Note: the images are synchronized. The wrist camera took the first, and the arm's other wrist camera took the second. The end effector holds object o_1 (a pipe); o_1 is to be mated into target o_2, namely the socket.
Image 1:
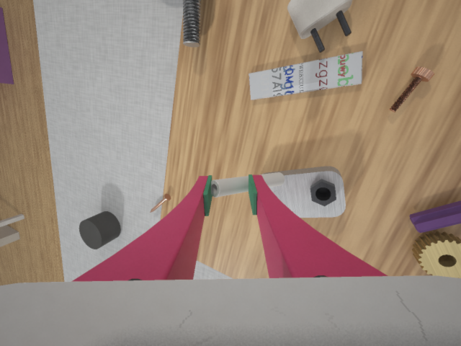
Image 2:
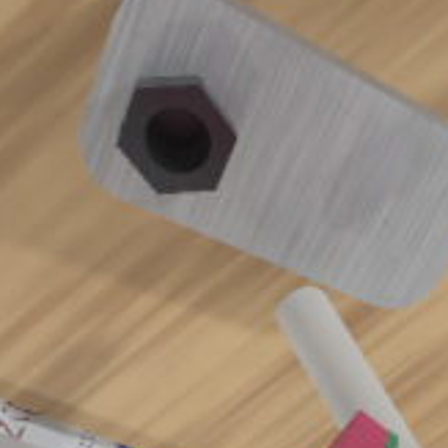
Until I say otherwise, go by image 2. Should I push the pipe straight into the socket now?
No. Tilt the pipe's tail end 15 deg left and 24 deg toward the camera, pivoting on its tip. Shift the pipe 0.0172 m left and 0.0317 m toward the camera. Then guide it straight in.
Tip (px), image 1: [279, 178]
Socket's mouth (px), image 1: [323, 194]
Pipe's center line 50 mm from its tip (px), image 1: [233, 185]
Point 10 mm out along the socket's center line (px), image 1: [323, 198]
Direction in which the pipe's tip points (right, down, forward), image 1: [0.76, -0.07, 0.65]
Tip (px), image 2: [301, 307]
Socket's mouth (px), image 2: [178, 141]
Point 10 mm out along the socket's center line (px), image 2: [178, 157]
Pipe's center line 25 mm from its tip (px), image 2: [356, 400]
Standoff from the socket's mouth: 0.0076 m
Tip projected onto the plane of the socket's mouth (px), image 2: [296, 291]
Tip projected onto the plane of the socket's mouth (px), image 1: [280, 176]

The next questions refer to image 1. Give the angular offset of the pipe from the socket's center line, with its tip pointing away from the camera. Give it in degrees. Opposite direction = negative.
1
